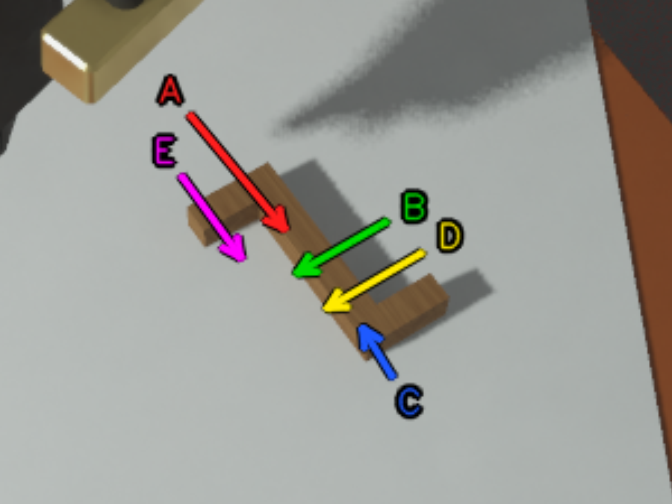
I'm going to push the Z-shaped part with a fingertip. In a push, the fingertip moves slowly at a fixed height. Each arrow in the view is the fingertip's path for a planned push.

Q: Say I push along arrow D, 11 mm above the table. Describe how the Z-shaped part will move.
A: It slides, and turns clockwise by about 20° (seen from above).

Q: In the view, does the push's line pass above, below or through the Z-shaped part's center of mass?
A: Below it

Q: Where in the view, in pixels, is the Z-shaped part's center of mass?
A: (316, 260)

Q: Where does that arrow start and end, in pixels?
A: From (421, 253) to (327, 308)
